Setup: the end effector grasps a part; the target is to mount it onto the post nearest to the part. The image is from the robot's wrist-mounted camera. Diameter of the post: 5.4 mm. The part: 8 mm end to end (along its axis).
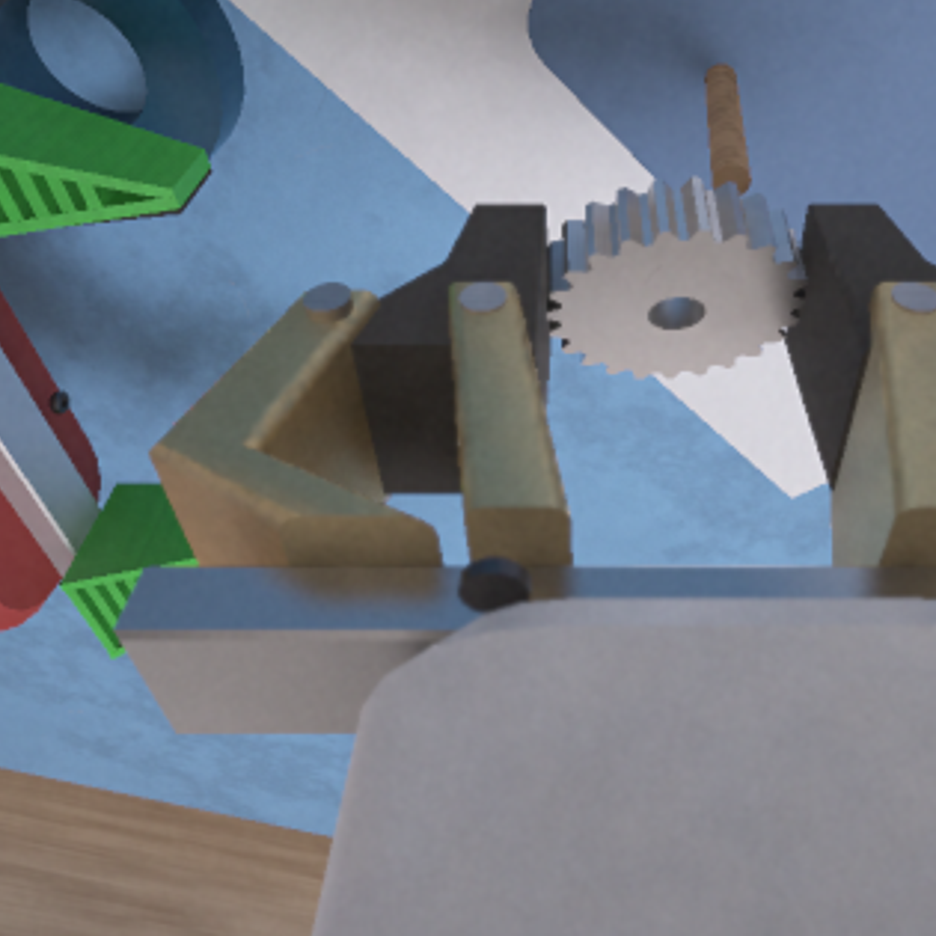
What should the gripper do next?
Swing the part's tail end 5° to the left and 17° toward the viewer, pivoting on its leading end. Move the part 9 mm to the right and 4 mm toward the viewer. Then push it straight on.

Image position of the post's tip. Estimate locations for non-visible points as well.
[731, 181]

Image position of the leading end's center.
[670, 263]

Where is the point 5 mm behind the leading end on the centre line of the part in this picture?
[674, 295]

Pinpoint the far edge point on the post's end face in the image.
[731, 198]

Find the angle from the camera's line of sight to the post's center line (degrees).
31

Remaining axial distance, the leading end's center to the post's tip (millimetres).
13 mm

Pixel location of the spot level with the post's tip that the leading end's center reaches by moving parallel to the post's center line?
[670, 210]

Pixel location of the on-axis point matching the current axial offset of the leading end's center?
[737, 234]
